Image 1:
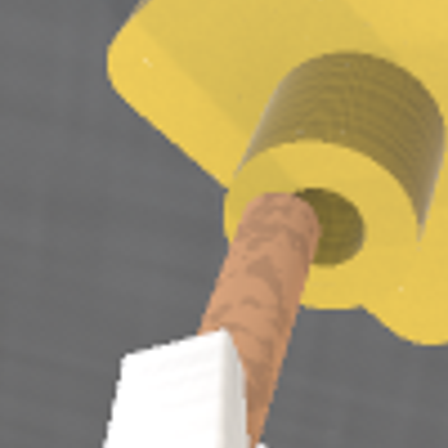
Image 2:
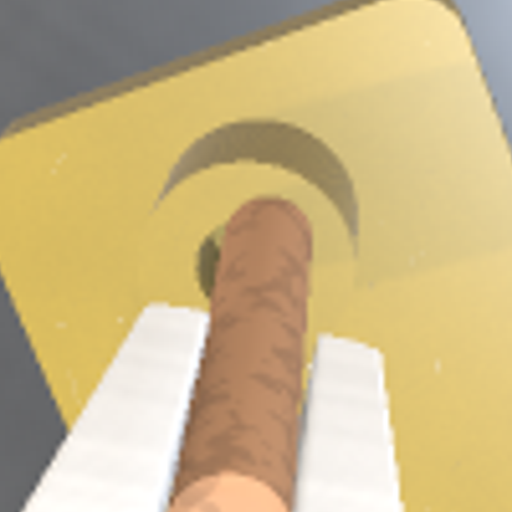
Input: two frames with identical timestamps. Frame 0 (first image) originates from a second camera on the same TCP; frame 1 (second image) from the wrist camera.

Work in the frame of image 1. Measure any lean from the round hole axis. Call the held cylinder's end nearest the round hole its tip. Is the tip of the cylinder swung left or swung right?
It's swung left.
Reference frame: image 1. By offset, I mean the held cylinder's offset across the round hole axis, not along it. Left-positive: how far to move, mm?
-3.5 mm
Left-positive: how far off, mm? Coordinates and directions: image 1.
3.5 mm
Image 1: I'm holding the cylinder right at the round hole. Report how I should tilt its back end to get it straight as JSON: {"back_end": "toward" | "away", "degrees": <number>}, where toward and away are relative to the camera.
{"back_end": "away", "degrees": 3}
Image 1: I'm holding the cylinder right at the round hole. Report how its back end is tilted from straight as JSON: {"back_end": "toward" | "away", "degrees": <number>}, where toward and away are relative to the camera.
{"back_end": "toward", "degrees": 3}
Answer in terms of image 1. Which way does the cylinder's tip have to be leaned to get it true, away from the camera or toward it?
Toward
